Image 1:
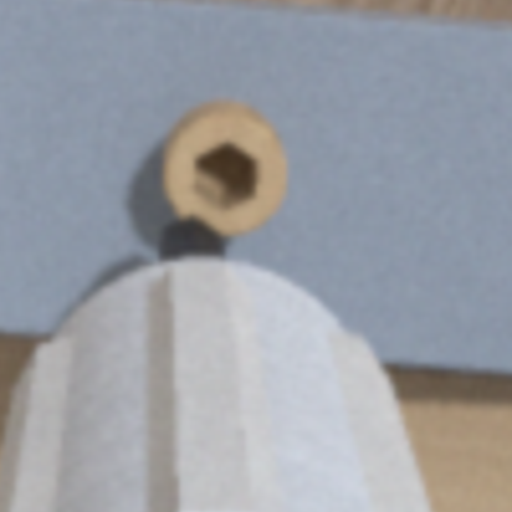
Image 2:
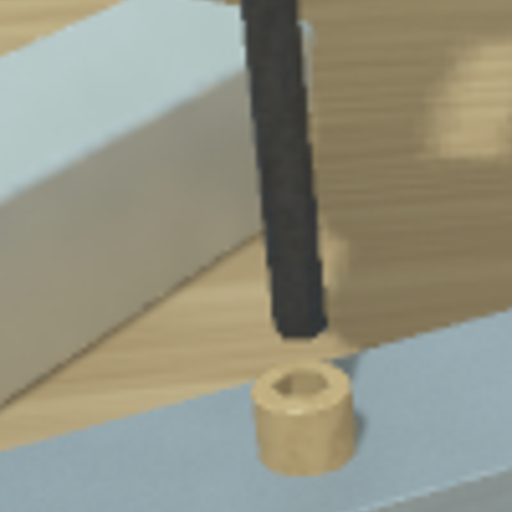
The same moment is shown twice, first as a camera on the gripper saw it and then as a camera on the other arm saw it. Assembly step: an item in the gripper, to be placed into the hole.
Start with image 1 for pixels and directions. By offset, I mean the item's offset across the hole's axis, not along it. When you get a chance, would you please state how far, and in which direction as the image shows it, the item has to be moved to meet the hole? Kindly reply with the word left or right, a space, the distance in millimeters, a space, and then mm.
right 3.1 mm
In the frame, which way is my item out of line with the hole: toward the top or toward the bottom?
bottom
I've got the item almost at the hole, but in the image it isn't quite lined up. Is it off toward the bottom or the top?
bottom
